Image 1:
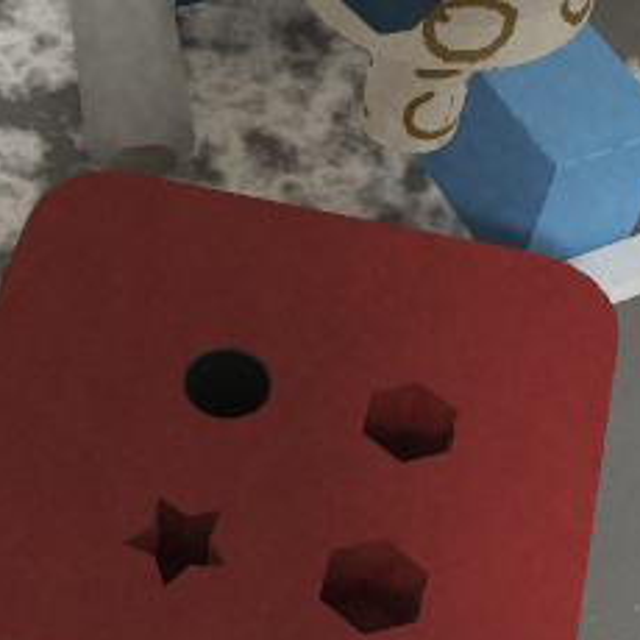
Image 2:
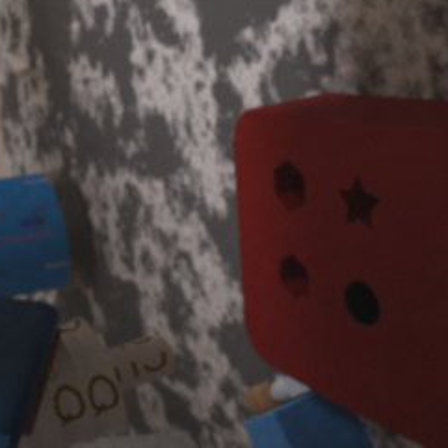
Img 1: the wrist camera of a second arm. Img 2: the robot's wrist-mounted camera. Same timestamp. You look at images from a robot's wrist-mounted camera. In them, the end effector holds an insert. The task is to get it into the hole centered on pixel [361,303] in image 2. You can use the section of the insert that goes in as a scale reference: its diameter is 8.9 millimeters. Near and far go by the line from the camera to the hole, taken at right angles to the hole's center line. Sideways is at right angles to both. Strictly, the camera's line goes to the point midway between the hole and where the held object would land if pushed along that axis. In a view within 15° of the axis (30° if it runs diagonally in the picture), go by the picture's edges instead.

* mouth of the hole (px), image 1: (227, 381)
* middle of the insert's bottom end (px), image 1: (407, 121)
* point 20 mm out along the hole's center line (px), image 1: (236, 259)
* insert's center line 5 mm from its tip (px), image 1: (419, 72)
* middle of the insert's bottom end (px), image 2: (164, 353)
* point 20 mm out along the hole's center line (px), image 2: (283, 337)
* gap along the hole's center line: 38 mm
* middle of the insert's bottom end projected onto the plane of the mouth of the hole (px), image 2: (316, 299)
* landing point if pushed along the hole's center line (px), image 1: (349, 385)
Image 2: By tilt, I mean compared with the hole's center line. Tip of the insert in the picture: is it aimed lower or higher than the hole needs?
higher
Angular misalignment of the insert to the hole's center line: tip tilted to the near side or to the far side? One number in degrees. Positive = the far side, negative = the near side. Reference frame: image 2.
-2.5
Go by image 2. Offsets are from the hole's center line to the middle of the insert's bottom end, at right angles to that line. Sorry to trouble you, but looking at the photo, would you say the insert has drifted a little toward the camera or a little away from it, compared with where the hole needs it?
away
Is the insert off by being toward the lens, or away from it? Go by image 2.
Away from the lens, 14 mm.
